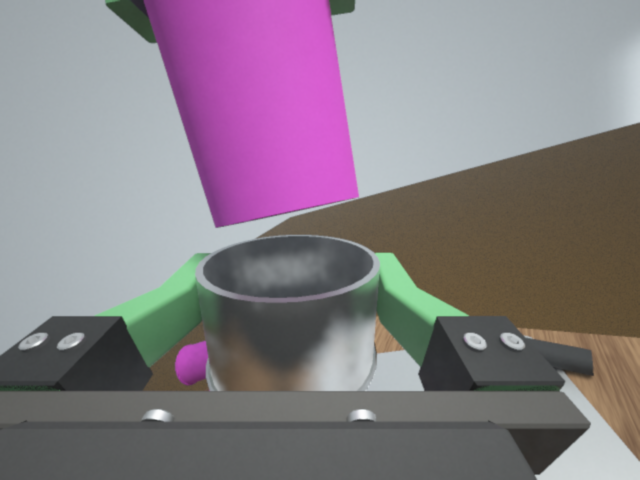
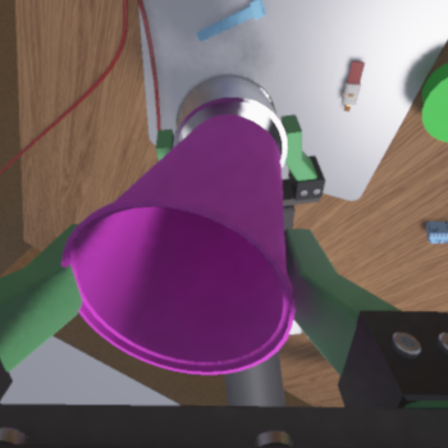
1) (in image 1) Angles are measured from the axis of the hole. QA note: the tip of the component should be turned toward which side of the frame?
Left

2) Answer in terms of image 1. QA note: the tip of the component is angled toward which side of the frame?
Right

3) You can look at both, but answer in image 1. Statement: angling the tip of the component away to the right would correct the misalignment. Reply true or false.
false

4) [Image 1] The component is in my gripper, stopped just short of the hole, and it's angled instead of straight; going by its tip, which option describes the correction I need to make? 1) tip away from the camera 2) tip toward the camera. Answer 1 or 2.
1

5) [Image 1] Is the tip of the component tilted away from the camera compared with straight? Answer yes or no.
no

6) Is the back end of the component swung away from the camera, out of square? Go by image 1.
Yes

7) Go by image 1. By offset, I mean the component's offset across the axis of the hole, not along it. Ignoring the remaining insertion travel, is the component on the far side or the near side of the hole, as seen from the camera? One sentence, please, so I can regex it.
It is on the far side.

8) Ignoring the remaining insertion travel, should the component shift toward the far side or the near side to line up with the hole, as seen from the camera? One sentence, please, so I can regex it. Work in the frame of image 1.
It should shift toward the near side.
